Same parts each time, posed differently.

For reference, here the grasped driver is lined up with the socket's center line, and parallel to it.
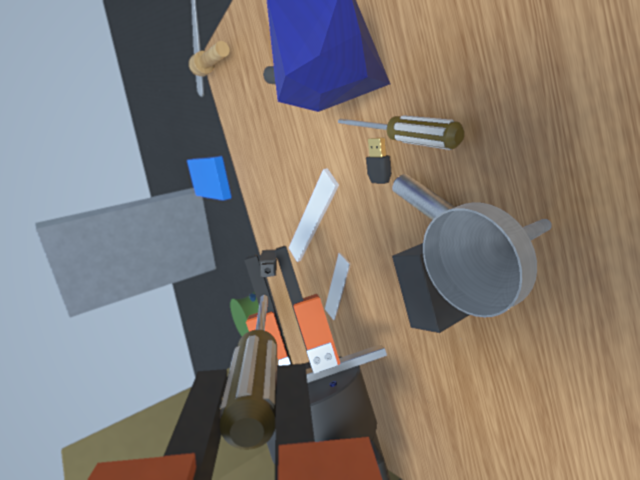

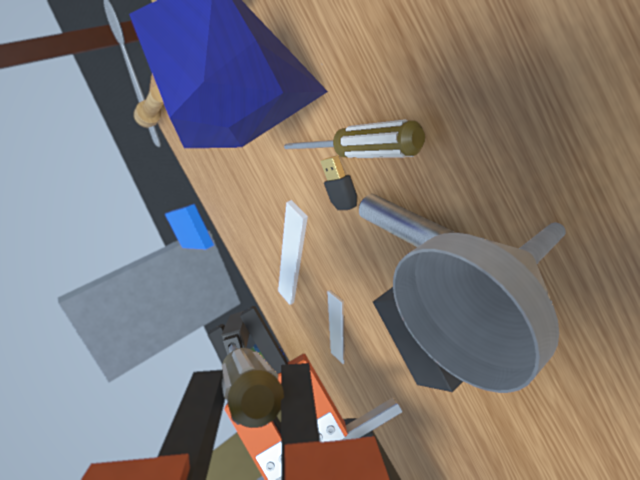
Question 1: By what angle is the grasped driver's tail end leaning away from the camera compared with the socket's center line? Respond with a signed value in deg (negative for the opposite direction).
-18.0

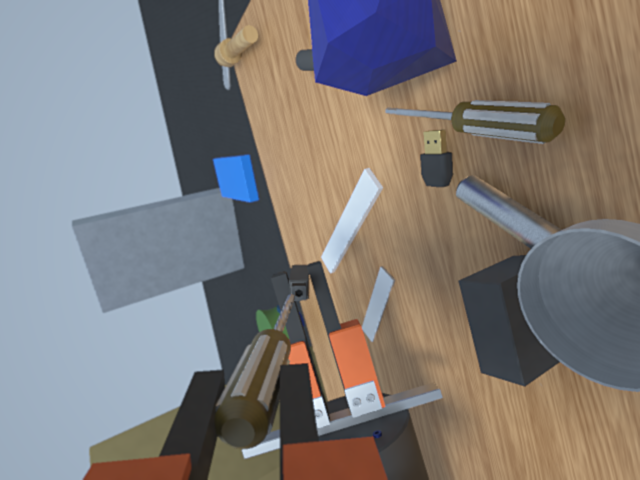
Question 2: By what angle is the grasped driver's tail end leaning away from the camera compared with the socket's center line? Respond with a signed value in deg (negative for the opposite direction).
0.7

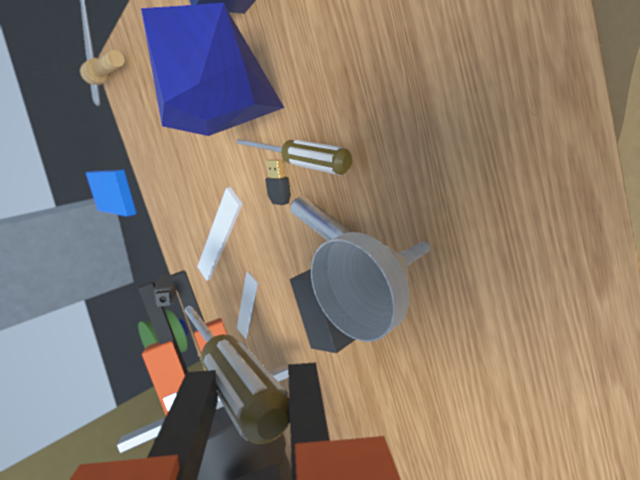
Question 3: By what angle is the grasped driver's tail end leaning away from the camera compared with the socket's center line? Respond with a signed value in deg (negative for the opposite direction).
-4.5

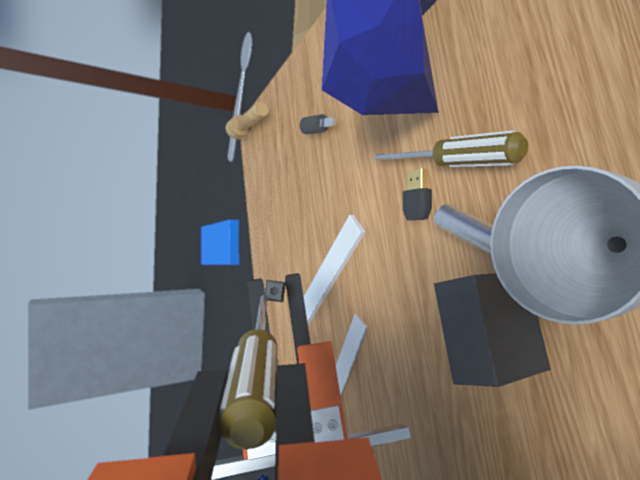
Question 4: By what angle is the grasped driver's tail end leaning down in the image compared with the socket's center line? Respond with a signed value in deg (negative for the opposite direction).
17.4
